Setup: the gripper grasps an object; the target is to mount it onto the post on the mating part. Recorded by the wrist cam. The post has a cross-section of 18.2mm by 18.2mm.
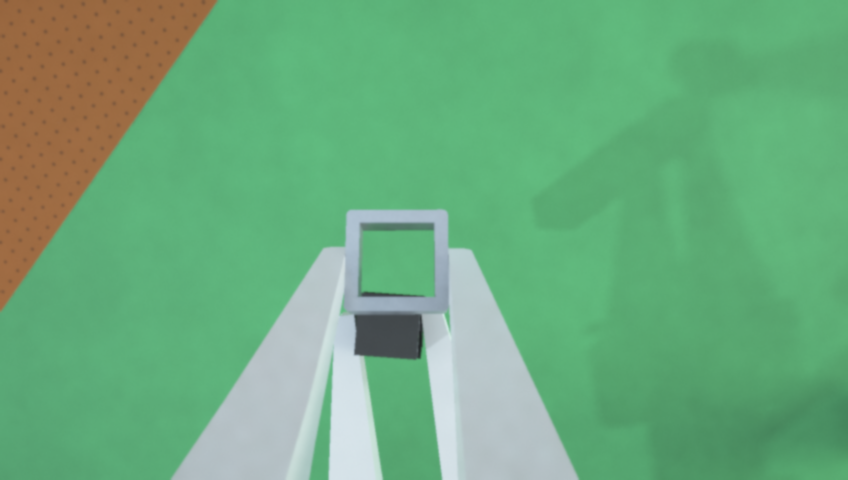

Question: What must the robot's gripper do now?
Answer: Tilt the object's back end 5.7° toward the bottom of the picture, pivoting on its leading end. Roll it 4.3° clockwise, as seen from its back end. Move the object 3.2 mm left and 17.1 mm toward the bottom of the picture. Then slide it straight on.

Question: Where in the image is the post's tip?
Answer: x=387, y=325

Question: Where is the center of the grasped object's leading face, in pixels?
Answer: x=398, y=265

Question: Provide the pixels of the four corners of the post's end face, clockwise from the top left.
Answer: x=359, y=292, x=420, y=296, x=416, y=359, x=353, y=355

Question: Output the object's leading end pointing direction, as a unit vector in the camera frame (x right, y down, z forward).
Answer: [0.00, 0.24, 0.97]

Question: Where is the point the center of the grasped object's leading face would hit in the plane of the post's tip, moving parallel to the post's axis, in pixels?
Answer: x=398, y=267
